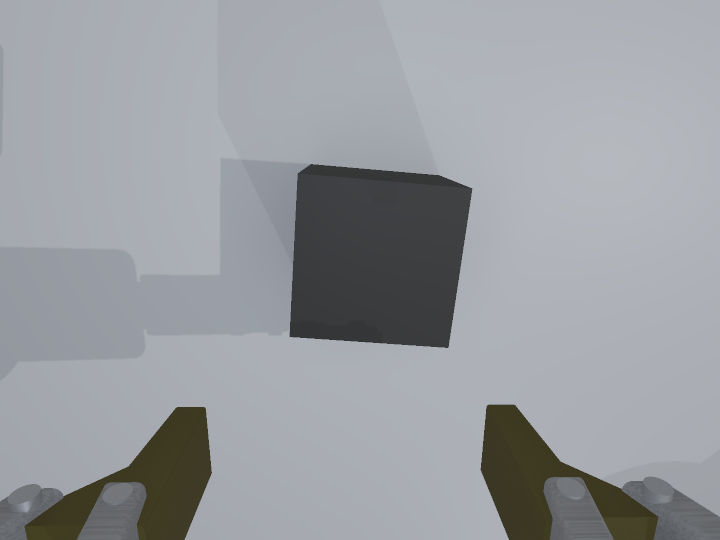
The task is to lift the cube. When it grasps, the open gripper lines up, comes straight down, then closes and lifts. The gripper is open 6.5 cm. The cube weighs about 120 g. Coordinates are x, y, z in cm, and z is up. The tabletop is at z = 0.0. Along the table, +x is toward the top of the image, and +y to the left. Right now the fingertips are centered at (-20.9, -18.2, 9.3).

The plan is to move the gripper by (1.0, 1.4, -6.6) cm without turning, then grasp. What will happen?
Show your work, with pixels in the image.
Open fingertips: (218, 306) and (395, 306)
Their height above the table: 2.7 cm
Way in: a finger hits the cube at (406, 304).
Answer: A finger hits the cube on the way in.

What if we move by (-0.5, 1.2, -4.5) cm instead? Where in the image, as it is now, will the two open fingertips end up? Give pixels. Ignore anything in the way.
(212, 369) and (409, 367)

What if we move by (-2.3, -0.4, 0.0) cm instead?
(231, 520) and (491, 516)

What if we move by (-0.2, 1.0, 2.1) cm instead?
(126, 519) and (462, 515)

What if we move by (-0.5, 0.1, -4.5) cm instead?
(245, 370) and (440, 369)
